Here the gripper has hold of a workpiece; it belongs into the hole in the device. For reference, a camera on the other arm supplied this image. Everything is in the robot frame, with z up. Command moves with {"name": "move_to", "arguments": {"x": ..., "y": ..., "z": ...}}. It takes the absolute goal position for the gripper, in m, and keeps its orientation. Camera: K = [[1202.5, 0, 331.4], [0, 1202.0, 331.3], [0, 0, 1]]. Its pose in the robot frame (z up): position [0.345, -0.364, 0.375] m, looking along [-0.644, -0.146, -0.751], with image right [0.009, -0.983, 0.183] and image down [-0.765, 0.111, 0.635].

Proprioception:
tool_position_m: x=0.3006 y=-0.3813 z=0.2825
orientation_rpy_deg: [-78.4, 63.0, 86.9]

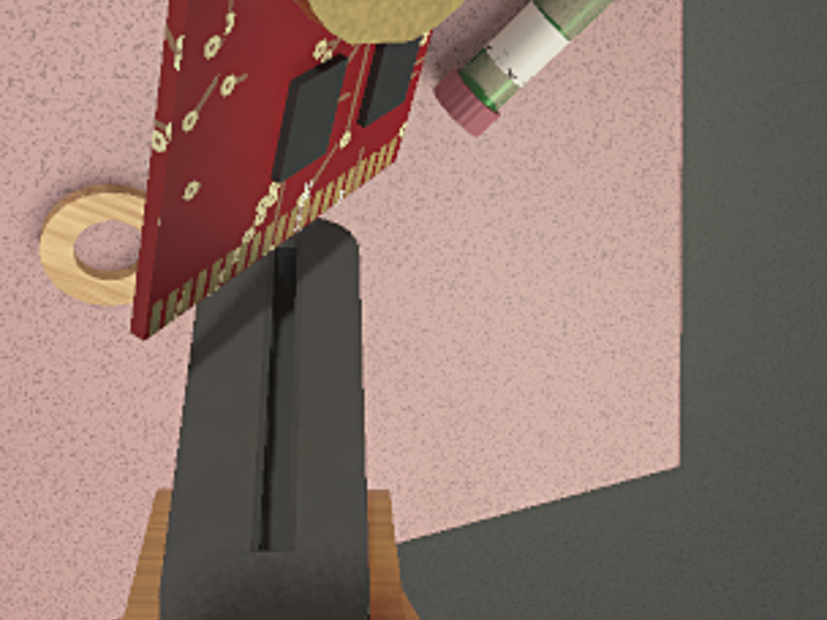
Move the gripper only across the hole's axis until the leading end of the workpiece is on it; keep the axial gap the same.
{"name": "move_to", "arguments": {"x": 0.3004, "y": -0.3801, "z": 0.2909}}
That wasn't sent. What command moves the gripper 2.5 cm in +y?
{"name": "move_to", "arguments": {"x": 0.3006, "y": -0.3563, "z": 0.2825}}
